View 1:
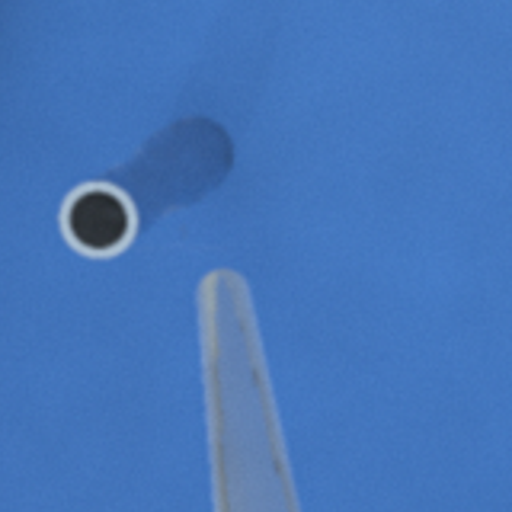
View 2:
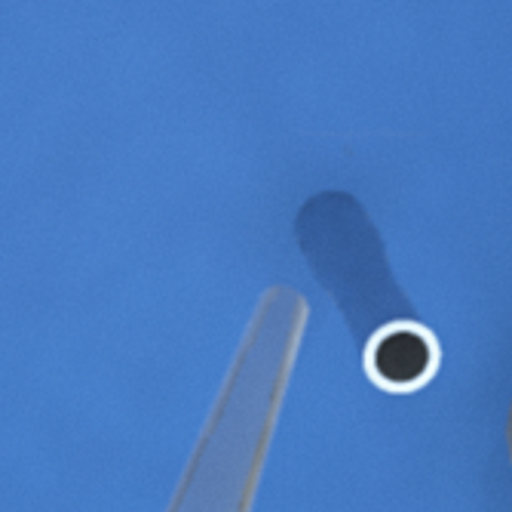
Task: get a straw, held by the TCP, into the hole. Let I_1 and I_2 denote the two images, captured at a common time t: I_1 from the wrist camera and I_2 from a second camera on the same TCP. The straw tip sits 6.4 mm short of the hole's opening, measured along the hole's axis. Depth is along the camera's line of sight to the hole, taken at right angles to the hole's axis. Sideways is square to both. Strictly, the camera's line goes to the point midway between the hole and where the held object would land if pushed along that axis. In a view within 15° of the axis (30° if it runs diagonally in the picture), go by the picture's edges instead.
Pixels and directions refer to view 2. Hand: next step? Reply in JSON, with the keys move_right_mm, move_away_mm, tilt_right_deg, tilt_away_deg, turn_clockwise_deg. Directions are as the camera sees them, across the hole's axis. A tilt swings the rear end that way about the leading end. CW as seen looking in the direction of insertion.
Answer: {"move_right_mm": 13.9, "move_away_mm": 17.4, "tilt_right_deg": 10, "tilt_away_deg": 7, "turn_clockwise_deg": 0}
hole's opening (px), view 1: (98, 220)
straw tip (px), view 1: (223, 294)
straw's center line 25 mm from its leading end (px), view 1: (231, 345)
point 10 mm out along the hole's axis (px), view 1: (80, 232)
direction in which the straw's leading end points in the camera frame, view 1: [-0.18, -0.16, 0.97]
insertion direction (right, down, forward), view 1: [0.02, -0.13, 0.99]
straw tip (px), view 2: (282, 309)
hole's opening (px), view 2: (401, 357)
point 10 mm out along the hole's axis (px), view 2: (414, 380)
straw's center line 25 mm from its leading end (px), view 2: (263, 362)
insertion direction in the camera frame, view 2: [0.00, -0.31, 0.95]
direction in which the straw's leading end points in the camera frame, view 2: [0.20, -0.26, 0.94]
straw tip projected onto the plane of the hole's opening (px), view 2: (277, 296)
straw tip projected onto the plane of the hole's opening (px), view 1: (230, 285)
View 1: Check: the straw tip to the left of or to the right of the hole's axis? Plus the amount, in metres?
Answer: 0.0199 m right
